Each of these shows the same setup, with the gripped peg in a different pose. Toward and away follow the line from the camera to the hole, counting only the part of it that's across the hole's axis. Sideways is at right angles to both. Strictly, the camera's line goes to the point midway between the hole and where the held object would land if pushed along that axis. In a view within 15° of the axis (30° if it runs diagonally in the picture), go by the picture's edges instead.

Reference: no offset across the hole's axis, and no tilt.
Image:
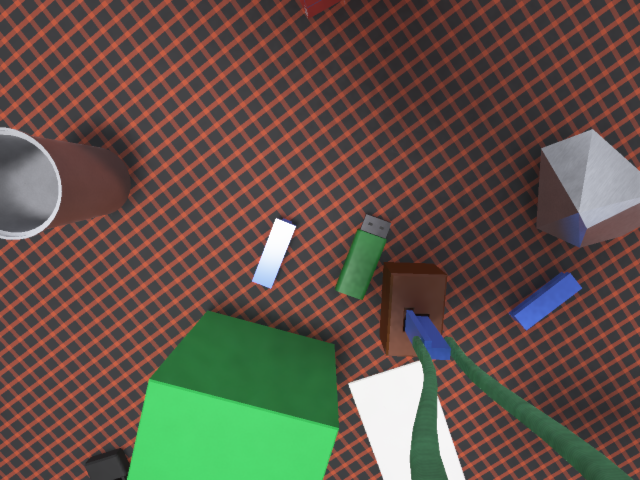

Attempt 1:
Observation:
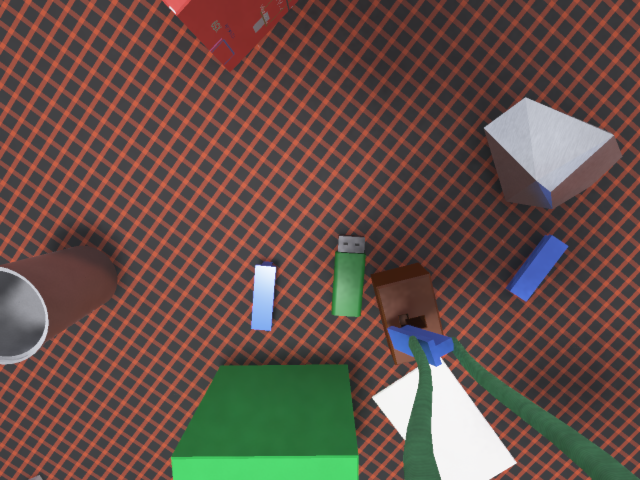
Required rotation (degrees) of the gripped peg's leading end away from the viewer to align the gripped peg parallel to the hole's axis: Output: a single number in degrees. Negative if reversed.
-3
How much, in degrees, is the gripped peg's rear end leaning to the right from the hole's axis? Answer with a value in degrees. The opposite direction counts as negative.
21
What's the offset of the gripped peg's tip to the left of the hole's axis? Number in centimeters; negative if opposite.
0.80
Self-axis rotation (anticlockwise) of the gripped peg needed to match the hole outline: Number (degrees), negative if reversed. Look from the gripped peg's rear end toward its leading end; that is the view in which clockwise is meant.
-4

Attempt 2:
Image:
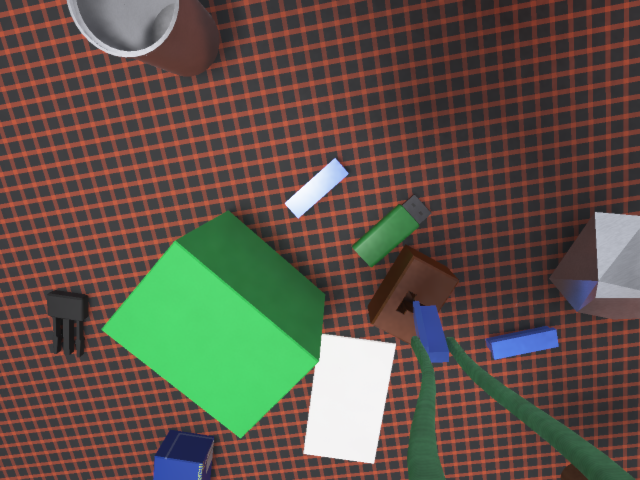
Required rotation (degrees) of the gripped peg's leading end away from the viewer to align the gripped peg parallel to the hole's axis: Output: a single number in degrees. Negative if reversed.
5
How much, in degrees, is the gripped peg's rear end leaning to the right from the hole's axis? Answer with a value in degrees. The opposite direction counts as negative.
-8
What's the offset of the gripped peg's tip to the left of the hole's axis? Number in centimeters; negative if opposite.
-0.43
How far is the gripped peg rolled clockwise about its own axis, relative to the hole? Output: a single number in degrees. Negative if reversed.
-35
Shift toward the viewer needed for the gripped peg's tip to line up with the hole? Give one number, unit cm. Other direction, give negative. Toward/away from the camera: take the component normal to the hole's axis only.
-0.08

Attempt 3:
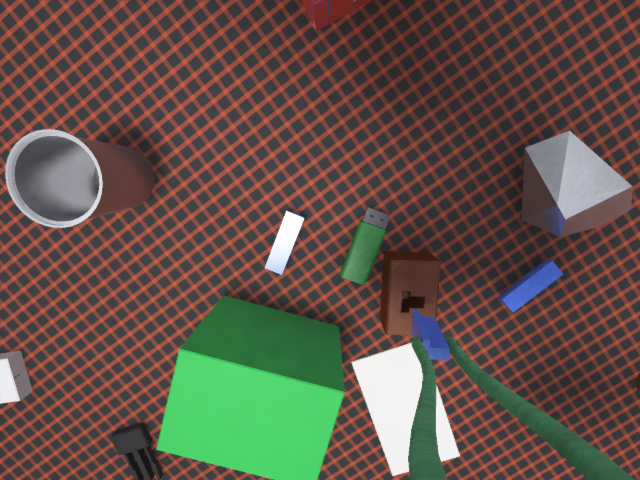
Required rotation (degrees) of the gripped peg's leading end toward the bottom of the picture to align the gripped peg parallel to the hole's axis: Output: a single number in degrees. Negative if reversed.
0
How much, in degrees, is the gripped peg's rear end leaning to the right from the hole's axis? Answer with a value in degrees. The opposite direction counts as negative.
-6
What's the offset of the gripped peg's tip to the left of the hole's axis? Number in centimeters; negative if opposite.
0.02
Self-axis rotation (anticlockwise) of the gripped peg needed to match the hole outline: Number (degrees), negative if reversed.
0
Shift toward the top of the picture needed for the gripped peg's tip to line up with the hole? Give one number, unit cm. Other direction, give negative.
0.16

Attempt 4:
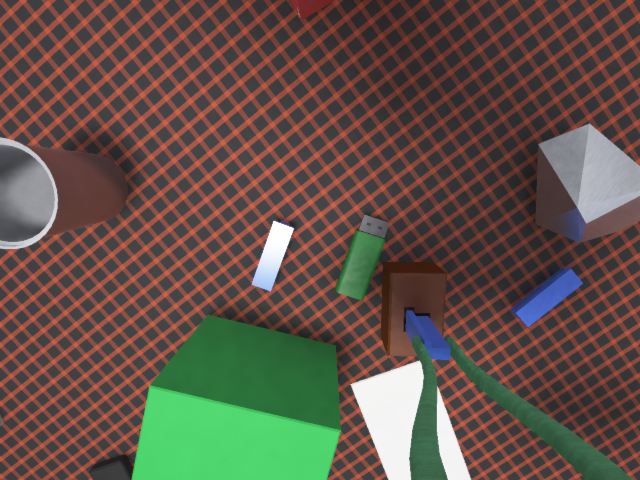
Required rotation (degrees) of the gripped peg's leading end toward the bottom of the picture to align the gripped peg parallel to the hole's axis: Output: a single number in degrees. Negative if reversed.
0
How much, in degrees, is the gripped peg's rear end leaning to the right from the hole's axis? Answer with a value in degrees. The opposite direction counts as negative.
0
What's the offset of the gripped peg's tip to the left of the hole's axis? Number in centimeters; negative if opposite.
0.00
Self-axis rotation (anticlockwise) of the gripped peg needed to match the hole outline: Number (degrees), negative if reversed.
0
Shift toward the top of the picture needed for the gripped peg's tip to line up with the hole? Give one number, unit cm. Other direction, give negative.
0.05

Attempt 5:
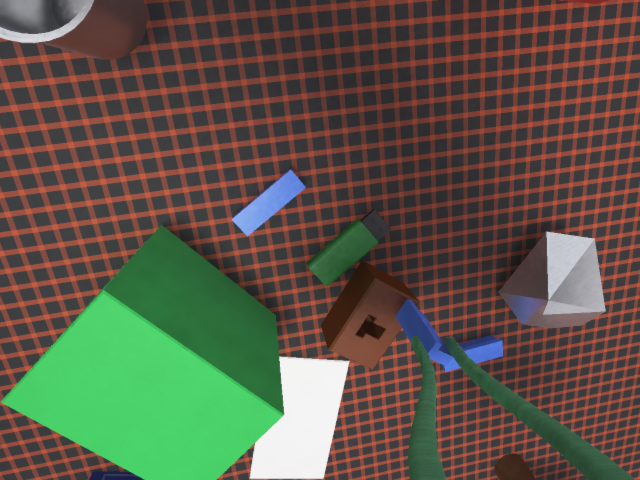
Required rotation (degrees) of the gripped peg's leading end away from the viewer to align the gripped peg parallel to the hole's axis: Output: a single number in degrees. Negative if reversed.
1
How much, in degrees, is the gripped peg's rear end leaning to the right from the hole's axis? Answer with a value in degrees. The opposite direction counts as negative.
-3
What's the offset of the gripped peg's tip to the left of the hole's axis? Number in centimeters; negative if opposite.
-2.03
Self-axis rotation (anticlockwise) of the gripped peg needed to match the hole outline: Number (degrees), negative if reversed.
-2
